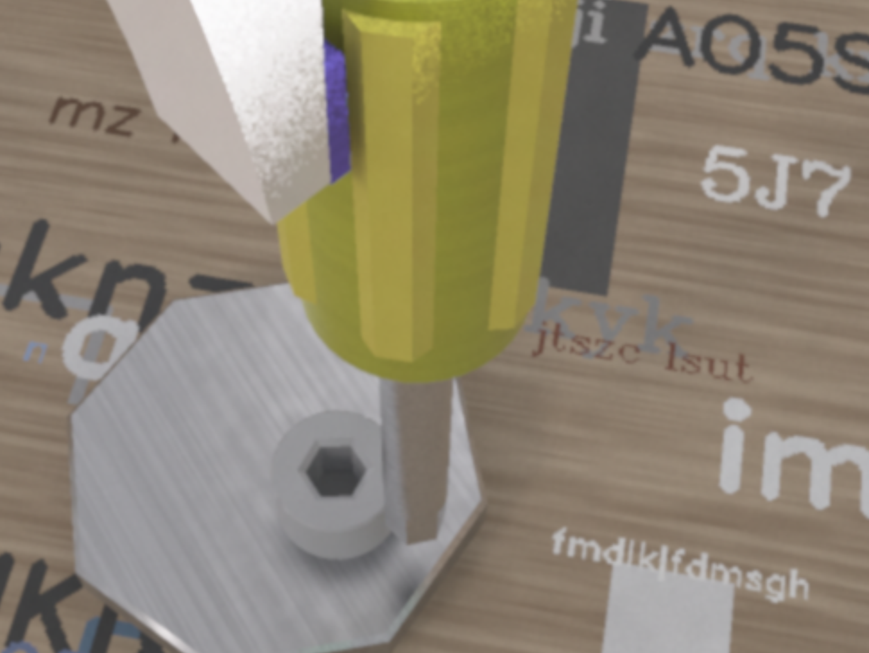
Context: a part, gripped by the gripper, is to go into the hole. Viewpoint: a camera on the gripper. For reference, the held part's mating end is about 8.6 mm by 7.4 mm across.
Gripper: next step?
Turn the part 10° clockwise, as seen from its tail end. Shift the part 11 mm to the left and 10 mm further from the camera. Then slide it straight in.
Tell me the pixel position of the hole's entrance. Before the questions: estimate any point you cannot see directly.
(335, 468)
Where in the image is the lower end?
(415, 518)
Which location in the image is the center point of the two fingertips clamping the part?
(412, 33)
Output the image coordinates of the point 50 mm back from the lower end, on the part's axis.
(416, 349)
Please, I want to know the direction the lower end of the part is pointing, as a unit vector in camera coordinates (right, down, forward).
[0.00, 0.54, 0.84]
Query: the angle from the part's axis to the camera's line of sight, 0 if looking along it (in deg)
21°
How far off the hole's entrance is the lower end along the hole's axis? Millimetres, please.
4 mm
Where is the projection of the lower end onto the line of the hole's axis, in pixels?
(334, 456)
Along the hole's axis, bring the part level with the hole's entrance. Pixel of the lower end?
(415, 530)
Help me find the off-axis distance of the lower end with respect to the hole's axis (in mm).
15 mm
